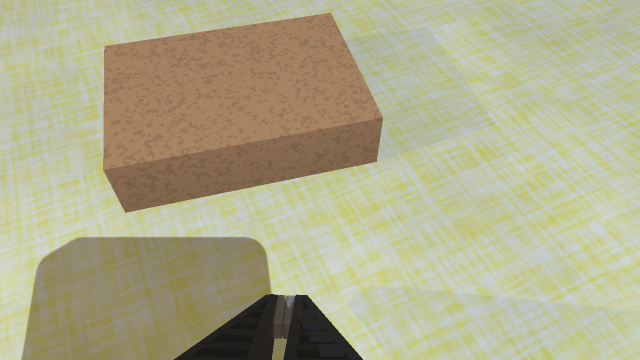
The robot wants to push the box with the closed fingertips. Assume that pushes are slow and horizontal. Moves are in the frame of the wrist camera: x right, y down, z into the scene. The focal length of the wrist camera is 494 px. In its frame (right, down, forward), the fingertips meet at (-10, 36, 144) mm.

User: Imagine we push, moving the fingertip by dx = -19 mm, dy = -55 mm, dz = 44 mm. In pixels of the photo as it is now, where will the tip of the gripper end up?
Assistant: (245, 129)

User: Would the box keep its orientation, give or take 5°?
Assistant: Yes.

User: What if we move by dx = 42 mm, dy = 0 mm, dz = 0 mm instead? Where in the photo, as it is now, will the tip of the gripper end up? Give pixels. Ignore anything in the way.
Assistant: (429, 302)

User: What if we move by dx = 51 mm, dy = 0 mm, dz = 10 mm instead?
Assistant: (452, 294)

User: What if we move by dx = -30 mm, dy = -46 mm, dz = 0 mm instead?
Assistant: (182, 143)
